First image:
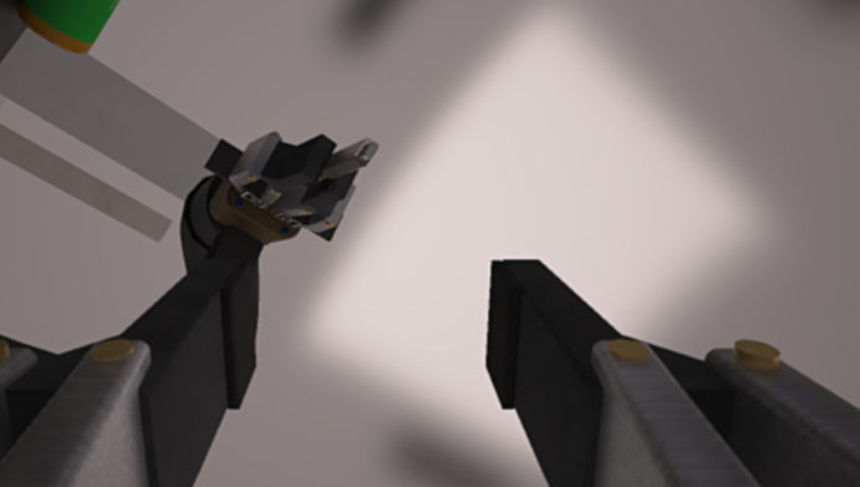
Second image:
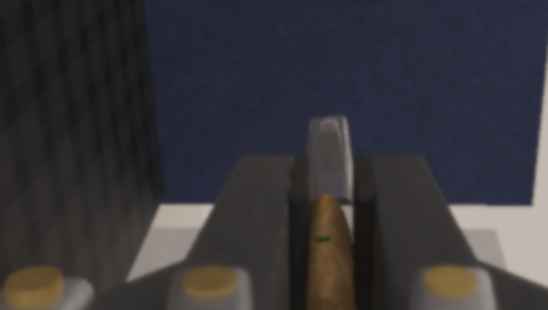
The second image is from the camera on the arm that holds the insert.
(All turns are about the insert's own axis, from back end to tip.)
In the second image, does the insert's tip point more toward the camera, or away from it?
away
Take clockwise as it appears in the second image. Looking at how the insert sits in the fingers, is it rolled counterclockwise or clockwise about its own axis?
counterclockwise
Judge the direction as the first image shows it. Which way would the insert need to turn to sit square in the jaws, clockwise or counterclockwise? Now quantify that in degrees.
7.8 degrees counterclockwise
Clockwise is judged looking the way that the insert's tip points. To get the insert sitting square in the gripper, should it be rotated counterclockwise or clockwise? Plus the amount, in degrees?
7.8 degrees clockwise
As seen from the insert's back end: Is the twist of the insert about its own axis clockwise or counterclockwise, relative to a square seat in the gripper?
counterclockwise
